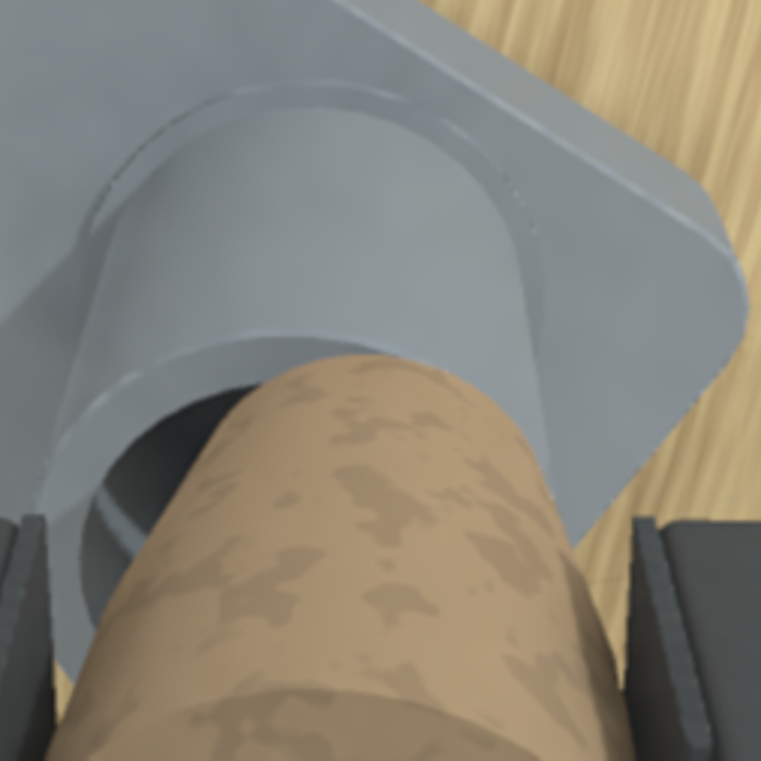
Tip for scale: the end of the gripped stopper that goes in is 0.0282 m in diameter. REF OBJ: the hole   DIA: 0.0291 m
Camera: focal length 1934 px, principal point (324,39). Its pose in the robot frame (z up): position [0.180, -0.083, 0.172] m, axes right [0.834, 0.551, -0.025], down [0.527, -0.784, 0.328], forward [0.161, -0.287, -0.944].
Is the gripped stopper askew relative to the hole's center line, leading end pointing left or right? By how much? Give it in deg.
right, 3 degrees
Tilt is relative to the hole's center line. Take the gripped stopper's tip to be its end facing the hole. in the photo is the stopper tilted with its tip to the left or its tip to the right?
right
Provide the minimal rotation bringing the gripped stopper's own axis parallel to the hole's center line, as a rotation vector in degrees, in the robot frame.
[1, 4, 0]
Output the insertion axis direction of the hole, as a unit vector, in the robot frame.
[0.00, 0.00, -1.00]
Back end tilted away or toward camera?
toward
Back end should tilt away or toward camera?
away
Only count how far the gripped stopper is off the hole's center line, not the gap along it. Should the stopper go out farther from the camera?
Yes
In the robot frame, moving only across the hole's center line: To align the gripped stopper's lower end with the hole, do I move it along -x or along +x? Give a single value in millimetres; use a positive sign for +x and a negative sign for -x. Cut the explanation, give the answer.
+0.9
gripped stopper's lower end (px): (370,517)
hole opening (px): (293,572)
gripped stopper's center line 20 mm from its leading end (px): (352,716)
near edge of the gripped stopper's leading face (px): (378,355)
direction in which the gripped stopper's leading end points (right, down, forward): [0.07, -0.28, 0.96]
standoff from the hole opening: 7.7 mm
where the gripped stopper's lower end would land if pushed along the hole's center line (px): (371,451)
